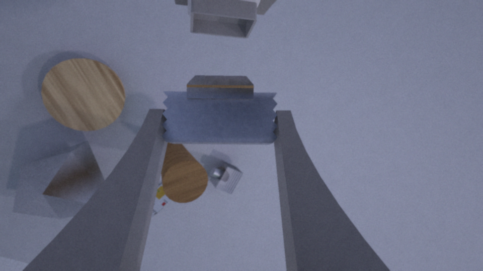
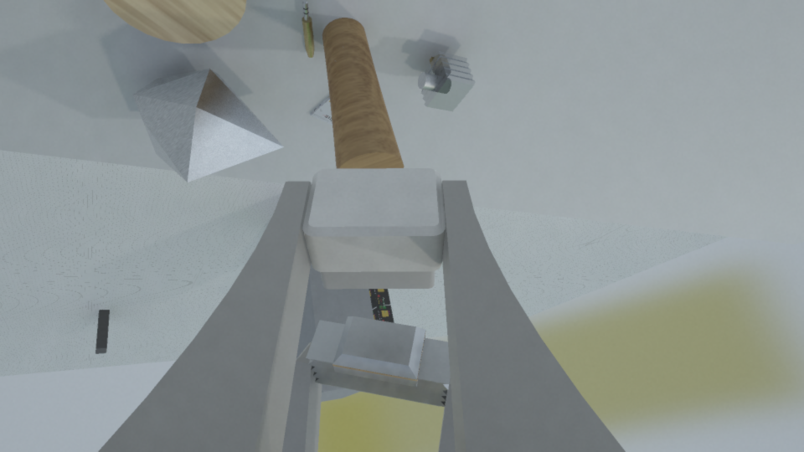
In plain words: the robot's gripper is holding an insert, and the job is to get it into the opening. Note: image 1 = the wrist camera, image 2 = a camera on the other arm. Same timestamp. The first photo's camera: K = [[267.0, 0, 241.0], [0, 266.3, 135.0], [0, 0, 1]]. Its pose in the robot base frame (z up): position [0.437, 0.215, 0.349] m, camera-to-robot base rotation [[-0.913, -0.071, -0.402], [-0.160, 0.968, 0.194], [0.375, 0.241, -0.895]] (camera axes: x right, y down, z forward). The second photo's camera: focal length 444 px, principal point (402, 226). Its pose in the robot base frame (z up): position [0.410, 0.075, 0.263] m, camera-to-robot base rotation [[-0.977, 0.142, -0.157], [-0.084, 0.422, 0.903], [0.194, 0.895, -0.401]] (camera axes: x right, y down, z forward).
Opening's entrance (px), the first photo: (222, 26)
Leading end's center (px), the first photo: (221, 80)
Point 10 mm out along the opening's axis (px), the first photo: (221, 46)
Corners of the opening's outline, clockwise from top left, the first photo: (193, 13), (254, 20), (245, 37), (192, 32)
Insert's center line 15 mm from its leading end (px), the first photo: (221, 114)
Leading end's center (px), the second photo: (379, 339)
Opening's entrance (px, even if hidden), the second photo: (379, 258)
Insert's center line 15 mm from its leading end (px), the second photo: (381, 361)
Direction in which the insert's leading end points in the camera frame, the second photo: [-0.01, -0.68, -0.73]
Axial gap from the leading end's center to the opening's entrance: 28.8 mm
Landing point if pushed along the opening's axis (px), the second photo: (375, 286)
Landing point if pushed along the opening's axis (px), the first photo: (222, 16)

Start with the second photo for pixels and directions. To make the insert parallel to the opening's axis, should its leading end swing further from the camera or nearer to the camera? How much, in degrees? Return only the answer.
0°

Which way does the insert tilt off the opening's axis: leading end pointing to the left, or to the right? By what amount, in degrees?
0°

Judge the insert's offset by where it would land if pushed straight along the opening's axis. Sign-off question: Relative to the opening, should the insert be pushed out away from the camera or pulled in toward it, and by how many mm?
Out away from the camera, 9.0 mm

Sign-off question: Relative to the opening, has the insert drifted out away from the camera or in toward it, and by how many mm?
In toward the camera, 9.0 mm

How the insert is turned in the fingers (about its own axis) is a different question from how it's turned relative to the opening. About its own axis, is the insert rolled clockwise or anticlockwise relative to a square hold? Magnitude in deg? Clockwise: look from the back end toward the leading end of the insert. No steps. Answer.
0°

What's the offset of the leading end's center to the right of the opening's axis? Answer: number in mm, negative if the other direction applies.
-1.9

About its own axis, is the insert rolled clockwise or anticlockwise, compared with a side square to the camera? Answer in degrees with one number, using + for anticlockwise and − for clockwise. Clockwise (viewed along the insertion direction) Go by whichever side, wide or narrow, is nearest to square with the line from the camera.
18

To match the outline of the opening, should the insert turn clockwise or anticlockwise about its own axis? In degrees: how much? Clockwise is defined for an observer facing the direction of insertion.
11° clockwise
